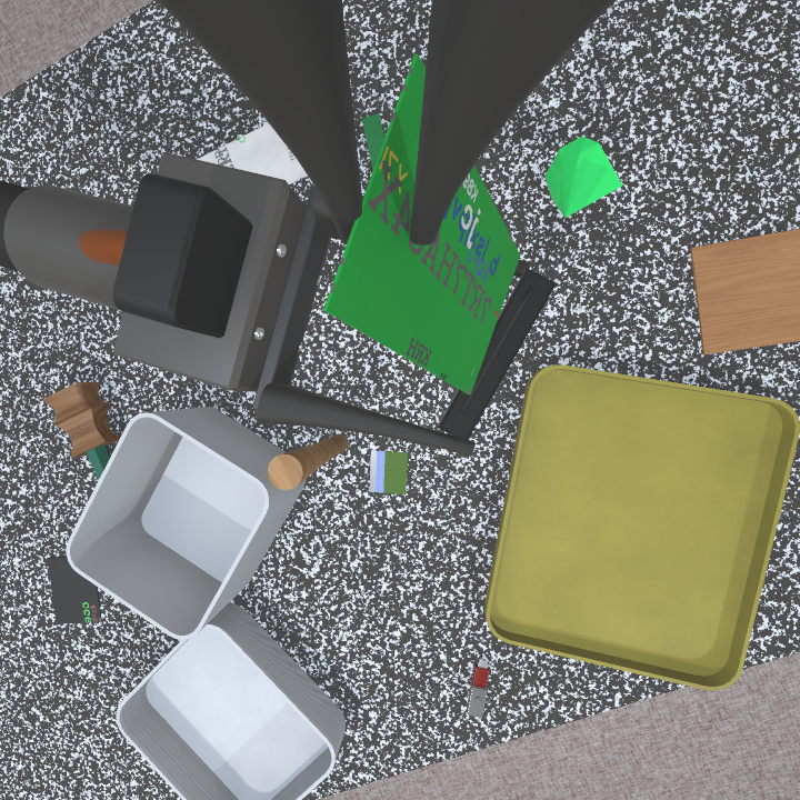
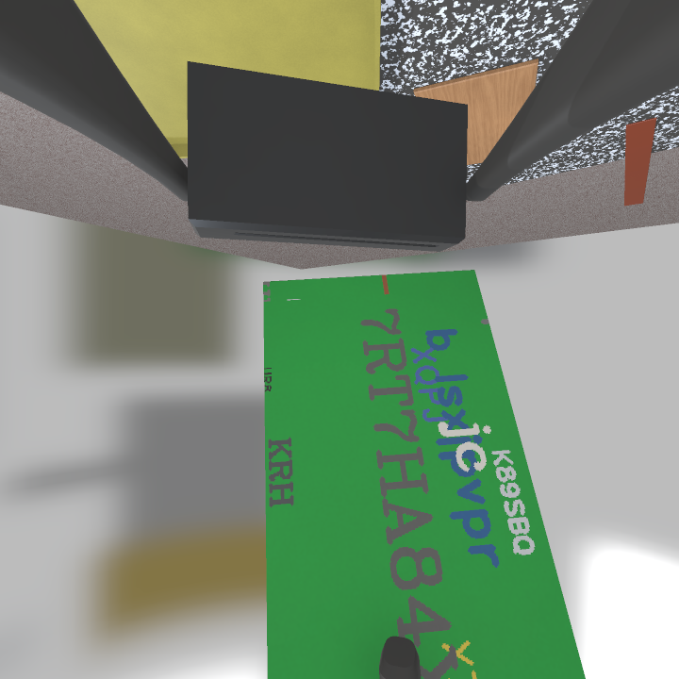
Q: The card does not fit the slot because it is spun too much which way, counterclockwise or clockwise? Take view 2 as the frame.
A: counterclockwise

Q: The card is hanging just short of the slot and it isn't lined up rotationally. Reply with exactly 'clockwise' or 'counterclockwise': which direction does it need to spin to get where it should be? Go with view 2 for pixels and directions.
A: clockwise

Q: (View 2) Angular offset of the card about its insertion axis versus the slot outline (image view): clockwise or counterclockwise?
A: counterclockwise

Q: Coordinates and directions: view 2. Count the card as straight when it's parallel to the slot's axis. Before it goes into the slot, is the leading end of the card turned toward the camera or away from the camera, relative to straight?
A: away

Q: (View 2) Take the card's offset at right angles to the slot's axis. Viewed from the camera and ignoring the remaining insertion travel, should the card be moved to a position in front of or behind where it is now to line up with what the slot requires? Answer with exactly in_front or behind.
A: behind

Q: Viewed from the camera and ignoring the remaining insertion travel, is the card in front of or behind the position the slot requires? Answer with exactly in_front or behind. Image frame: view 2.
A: in_front

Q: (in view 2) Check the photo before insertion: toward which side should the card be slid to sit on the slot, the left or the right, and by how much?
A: The left, 7 mm

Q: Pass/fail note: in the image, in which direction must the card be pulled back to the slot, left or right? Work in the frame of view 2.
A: Left

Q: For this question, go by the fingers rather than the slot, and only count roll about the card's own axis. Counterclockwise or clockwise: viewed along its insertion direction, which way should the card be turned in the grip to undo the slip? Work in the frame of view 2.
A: It should be turned counterclockwise in the grip.

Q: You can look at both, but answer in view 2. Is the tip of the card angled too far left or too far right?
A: Too far left

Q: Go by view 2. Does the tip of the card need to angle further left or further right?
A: Further right
